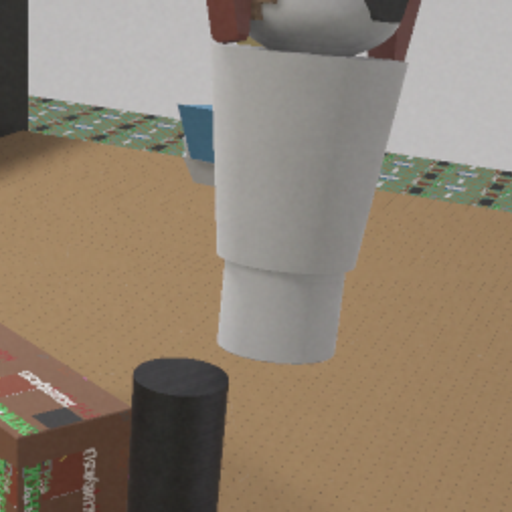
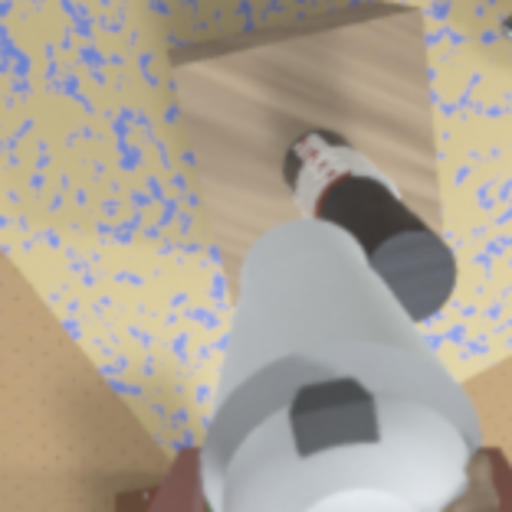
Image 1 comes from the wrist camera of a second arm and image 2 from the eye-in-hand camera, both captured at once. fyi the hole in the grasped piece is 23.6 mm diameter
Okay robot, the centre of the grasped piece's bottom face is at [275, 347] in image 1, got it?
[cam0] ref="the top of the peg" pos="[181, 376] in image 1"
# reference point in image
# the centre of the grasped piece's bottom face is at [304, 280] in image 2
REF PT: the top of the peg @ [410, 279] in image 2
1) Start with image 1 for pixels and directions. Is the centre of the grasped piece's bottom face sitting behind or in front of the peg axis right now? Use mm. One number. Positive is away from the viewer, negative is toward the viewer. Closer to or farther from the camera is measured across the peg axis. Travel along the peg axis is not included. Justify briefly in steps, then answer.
Image 1: leading end at [275, 347], peg at [181, 376]
Image 2: leading end at [304, 280], peg at [410, 279]
Let g be the gap along the axis, d the offset away from image 1's camera, and s the offset to the right in image 1
s ≈ 21.1 mm
In image 1 it looks 8.2 mm out along the axis: 0.92 g + 0.4 d - 0.02 s = 8.2
In image 2 it looks -17.2 mm across the axis (right is positive): -0.98 d - 0.22 s = -17.2
Solving: g = 3.8 mm, d = 12.8 mm
Answer: 12.8

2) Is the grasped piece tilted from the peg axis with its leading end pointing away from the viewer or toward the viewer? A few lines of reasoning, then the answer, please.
If it were straight, the grasped piece would be seen about 68° from end-on
It's seen about 75° from end-on
Its rear end leans 75 - 68 = 7° away from the viewer, so its leading end points toward the viewer
Answer: Toward

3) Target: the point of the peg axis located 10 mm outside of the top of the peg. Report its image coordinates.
[184, 334]

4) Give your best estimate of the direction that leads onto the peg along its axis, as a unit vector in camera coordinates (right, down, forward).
[-0.08, 0.87, 0.48]

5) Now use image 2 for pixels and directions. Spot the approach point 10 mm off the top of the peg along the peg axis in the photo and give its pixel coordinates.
[423, 295]

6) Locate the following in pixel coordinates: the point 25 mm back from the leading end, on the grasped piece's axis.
[316, 336]

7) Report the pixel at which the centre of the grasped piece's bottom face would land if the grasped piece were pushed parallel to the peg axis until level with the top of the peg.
[301, 275]

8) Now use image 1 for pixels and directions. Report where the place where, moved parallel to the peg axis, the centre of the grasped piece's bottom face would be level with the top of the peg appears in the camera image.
[274, 362]

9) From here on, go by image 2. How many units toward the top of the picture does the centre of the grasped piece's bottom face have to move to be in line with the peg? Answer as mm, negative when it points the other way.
-2.3

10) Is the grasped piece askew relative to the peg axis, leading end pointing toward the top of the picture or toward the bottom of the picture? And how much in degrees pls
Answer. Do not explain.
Up, 5 degrees
